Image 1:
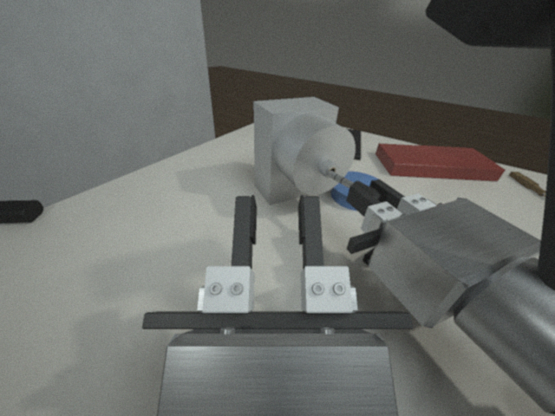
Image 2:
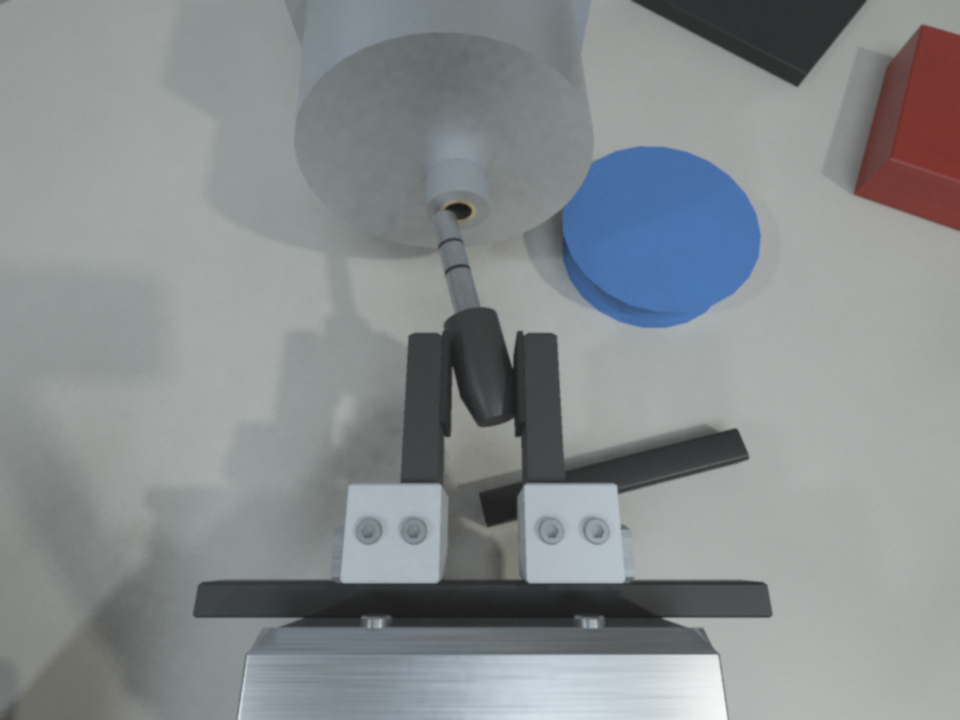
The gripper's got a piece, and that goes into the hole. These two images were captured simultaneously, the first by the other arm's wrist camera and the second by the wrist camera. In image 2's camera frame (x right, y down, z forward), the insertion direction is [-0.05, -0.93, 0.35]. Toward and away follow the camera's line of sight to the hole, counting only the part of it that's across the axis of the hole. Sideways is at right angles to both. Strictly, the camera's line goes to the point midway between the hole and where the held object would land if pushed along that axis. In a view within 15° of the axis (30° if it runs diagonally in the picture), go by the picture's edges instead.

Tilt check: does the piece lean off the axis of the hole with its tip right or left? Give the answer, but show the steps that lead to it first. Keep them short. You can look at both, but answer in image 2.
Tip at (443, 215)
50 mm back along its center line: (491, 402)
If it were straight, that would be at (448, 408)
The difference has a component of 43.7 px right
At about 4.61 px/mm, that's 43.7 / 4.61 = 9.5 mm
Its back end leans asin(9.5 / 50) = 11° that way, so its tip points left
Answer: left
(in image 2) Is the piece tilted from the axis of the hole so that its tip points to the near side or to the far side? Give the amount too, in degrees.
1° to the far side
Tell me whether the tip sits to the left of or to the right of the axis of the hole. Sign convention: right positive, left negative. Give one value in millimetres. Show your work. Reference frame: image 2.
Tip at (443, 215), hole at (458, 211)
Gap along the axis ≈ 0.6 mm
Pushed straight in, it lands at (442, 213)
Its miss has a component of 15.1 px left
Scale that way ≈ 3.99 px/mm
Offset = 15.1 / 3.99 = 3.8 mm
Answer: -3.8
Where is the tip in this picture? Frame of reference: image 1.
(329, 173)
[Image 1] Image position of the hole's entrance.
(332, 171)
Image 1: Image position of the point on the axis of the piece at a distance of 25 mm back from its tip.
(350, 184)
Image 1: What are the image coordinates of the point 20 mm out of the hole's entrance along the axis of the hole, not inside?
(345, 181)
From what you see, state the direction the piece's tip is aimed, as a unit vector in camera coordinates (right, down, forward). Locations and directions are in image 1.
[-0.61, -0.50, 0.62]
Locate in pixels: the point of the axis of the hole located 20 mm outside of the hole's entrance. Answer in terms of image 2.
(460, 282)
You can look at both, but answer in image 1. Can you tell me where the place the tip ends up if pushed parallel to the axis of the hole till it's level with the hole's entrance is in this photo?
(328, 172)
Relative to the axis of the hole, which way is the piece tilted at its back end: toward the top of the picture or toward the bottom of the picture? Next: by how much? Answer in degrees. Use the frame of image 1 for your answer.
7° up
